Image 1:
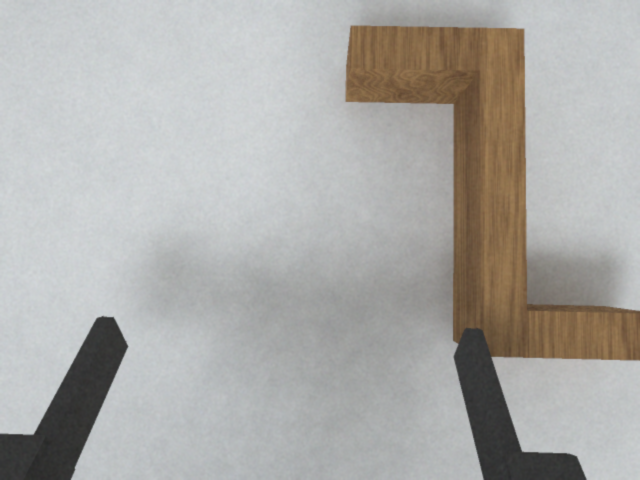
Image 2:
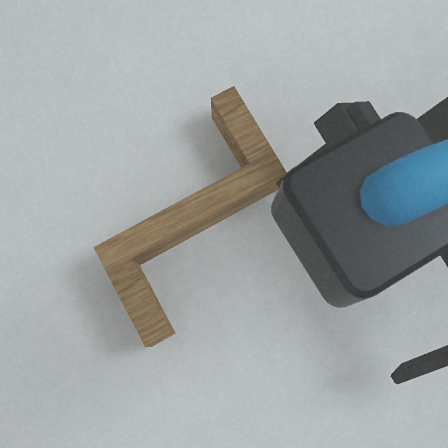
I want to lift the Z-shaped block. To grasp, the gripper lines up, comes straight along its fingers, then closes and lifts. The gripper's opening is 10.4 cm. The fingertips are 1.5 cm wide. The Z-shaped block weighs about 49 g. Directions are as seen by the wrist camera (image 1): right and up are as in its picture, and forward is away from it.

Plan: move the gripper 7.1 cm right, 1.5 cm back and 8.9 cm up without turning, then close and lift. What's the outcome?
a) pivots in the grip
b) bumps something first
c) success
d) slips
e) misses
e

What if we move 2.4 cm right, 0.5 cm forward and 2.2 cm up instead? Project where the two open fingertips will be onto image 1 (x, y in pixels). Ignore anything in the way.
(203, 257) and (525, 267)

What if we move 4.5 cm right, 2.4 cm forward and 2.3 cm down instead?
(275, 378) and (557, 387)

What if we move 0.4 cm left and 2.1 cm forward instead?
(140, 317) and (427, 326)

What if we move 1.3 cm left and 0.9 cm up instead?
(81, 299) and (414, 310)

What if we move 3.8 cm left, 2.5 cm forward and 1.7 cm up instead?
(52, 268) and (331, 276)

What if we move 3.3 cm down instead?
(123, 433) and (457, 445)
